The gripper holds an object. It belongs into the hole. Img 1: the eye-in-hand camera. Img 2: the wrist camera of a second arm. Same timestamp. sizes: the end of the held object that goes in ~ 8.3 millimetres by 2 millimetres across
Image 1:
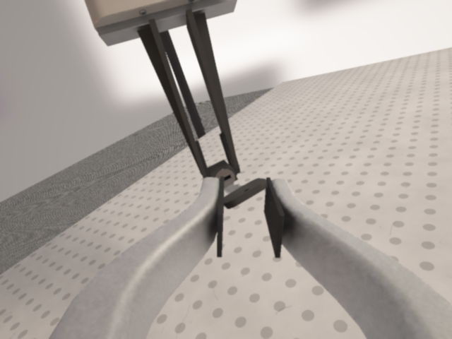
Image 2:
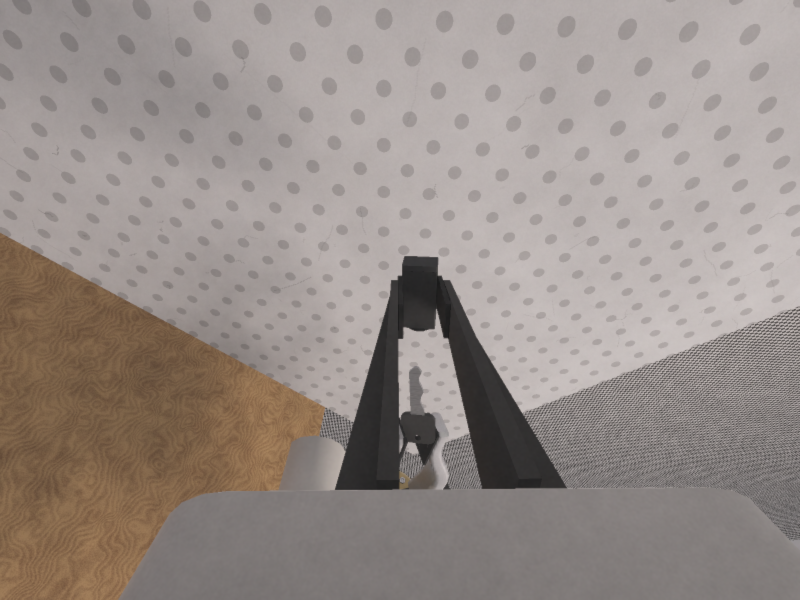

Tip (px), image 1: [229, 187]
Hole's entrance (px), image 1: [225, 178]
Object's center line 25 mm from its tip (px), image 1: [237, 189]
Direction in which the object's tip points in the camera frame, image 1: [-0.16, 0.00, 0.99]
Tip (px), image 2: [416, 367]
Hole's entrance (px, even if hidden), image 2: [419, 323]
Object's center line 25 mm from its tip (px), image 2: [417, 403]
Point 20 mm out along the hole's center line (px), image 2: [419, 352]
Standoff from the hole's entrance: 29.2 mm
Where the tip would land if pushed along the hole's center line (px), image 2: [416, 325]
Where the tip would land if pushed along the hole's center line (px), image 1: [222, 176]
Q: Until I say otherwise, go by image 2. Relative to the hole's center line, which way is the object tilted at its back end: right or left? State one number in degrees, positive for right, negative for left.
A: +1.9
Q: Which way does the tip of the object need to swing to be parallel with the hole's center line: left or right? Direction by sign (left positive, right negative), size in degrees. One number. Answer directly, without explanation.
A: -1.9
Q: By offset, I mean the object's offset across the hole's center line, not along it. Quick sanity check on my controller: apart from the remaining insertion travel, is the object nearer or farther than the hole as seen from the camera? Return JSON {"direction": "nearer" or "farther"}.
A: {"direction": "nearer"}
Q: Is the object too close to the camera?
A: Yes.
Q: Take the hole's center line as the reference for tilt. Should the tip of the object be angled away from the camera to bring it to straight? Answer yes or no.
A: no
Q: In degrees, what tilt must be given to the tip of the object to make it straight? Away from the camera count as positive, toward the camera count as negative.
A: -11.5°
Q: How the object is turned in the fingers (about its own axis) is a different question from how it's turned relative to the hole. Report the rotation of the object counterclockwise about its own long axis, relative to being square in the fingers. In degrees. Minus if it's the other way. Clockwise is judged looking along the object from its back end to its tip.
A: +30.8
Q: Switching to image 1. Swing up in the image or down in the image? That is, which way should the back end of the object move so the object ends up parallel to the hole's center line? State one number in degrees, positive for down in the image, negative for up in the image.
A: +11.4
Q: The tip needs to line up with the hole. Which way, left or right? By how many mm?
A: 2.2 mm right
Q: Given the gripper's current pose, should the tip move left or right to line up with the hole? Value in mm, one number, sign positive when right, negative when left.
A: +2.2
